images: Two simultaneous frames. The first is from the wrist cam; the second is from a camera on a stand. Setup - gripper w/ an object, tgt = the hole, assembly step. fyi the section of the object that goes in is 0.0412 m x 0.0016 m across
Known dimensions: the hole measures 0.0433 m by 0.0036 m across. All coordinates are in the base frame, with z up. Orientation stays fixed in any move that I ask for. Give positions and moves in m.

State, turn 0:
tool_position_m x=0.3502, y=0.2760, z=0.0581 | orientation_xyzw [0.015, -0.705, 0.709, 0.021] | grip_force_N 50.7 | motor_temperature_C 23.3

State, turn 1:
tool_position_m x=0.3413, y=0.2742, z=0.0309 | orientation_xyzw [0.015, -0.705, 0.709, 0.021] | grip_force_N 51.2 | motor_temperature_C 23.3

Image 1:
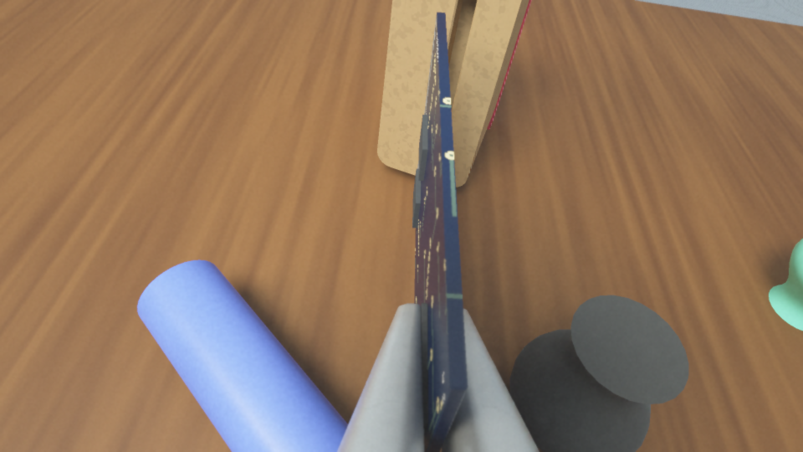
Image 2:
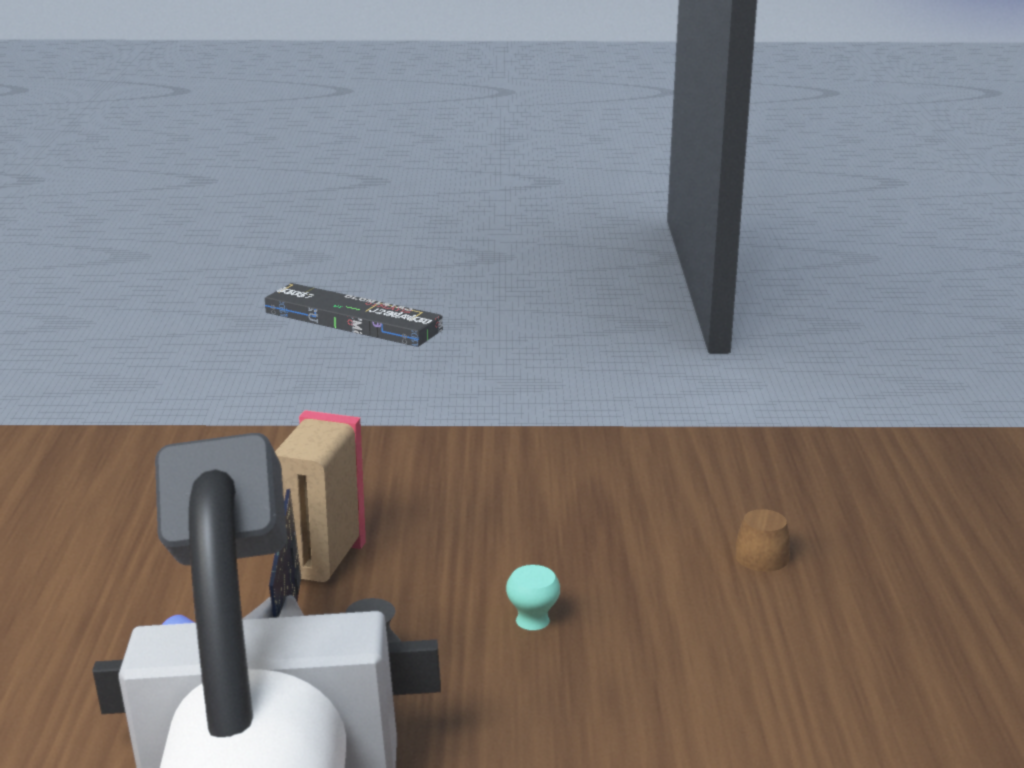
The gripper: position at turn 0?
x=0.3502, y=0.2760, z=0.0581

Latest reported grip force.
51.2 N

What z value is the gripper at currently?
0.0309

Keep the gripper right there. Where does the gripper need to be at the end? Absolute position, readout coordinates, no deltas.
x=0.3413, y=0.2742, z=0.0309
